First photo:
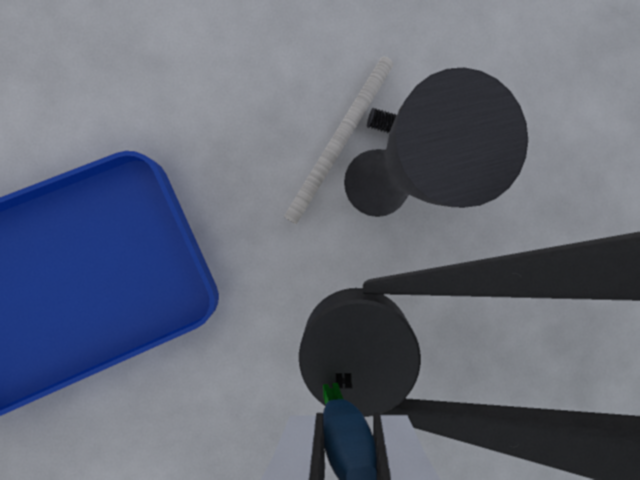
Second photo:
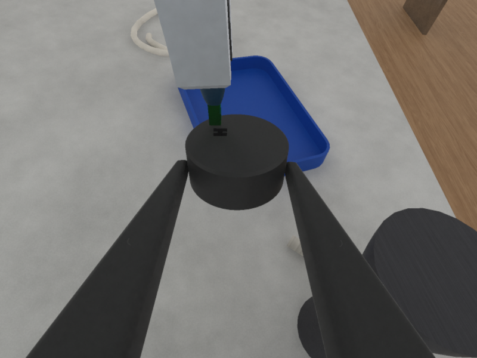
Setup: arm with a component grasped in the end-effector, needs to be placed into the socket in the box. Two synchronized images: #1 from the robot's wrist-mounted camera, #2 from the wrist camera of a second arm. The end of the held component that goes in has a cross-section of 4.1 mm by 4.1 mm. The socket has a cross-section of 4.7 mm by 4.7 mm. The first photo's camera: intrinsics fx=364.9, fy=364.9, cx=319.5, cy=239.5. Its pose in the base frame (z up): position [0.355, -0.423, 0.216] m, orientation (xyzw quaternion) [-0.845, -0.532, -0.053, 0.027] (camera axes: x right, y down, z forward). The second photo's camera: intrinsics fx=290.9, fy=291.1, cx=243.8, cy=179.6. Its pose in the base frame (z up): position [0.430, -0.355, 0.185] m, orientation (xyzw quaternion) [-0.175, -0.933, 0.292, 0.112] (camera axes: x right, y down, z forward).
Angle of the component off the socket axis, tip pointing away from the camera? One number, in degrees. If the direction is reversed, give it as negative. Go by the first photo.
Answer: 1
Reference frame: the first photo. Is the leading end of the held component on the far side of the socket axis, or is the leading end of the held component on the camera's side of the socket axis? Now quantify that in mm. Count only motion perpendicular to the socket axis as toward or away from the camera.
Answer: Far side, 2.0 mm
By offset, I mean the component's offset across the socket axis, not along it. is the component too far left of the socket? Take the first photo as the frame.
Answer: yes
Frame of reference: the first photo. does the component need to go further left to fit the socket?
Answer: no
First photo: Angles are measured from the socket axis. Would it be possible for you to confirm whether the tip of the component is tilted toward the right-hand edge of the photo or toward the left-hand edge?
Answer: It is tilted toward the left-hand edge.
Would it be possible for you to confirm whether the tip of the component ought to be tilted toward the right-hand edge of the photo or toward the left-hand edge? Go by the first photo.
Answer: It ought to be tilted toward the right-hand edge.
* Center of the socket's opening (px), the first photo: (343, 381)
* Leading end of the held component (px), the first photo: (330, 390)
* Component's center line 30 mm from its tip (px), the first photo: (355, 461)
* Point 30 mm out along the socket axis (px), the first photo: (344, 449)
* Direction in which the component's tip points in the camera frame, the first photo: [-0.14, -0.08, 0.99]
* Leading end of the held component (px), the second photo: (215, 121)
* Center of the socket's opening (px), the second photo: (220, 131)
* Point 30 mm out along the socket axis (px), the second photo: (217, 43)
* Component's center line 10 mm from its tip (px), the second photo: (214, 99)
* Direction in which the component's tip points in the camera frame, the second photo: [-0.03, 0.57, 0.82]
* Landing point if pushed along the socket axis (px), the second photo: (215, 125)
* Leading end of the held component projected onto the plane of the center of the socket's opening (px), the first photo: (330, 387)
